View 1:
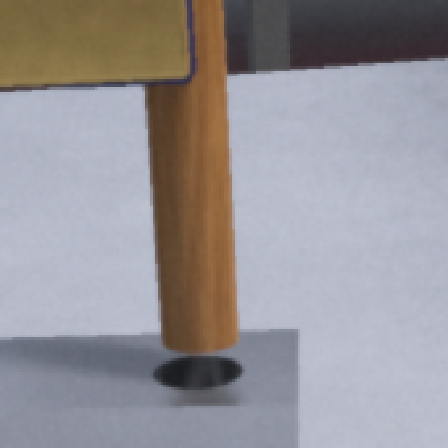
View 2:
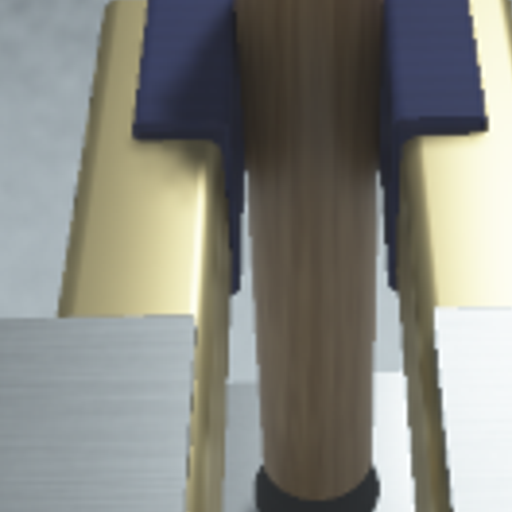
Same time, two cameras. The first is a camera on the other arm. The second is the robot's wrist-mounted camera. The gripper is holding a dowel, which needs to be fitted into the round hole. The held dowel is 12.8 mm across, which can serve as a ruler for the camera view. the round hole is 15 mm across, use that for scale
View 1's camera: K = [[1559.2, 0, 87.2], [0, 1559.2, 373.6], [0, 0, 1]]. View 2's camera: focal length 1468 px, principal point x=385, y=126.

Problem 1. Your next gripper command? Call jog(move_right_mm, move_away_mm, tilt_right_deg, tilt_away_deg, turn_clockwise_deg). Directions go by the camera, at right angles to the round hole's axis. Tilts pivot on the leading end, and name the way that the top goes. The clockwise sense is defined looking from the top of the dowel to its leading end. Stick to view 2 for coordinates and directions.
jog(-0.2, -0.7, 0, 0, 0)
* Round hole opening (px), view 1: x=198, y=372
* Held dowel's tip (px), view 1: x=200, y=339
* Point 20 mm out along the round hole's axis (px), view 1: x=191, y=258
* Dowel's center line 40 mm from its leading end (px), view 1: x=186, y=100
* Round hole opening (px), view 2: x=316, y=487
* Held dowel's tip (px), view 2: x=317, y=453
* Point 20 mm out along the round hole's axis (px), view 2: x=314, y=381
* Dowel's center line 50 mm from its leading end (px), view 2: x=311, y=133
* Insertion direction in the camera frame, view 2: [-0.02, 0.75, 0.66]
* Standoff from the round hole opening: 5.9 mm
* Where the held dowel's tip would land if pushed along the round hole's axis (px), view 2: x=318, y=482
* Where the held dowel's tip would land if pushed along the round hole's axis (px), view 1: x=202, y=372
